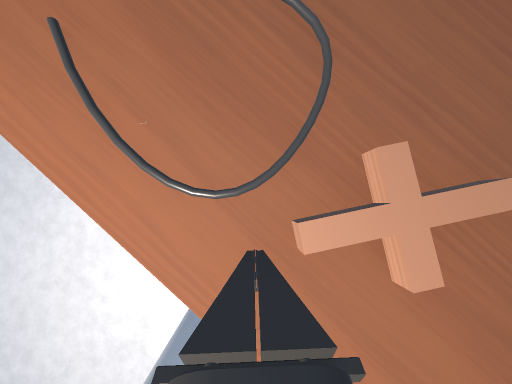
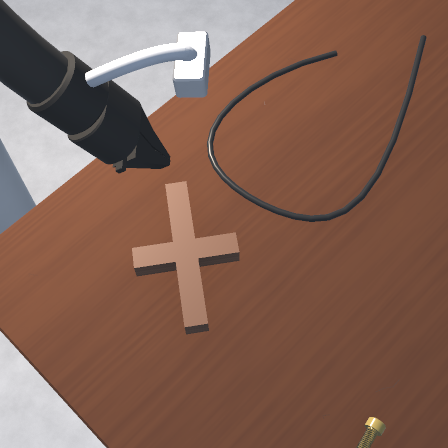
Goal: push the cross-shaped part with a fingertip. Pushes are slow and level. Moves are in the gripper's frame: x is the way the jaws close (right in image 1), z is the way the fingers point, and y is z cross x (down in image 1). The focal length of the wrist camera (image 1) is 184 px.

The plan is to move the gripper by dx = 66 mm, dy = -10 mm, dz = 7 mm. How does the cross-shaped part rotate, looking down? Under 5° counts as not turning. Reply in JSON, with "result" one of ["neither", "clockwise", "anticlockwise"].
{"result": "neither"}

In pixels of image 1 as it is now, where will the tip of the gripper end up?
[346, 234]
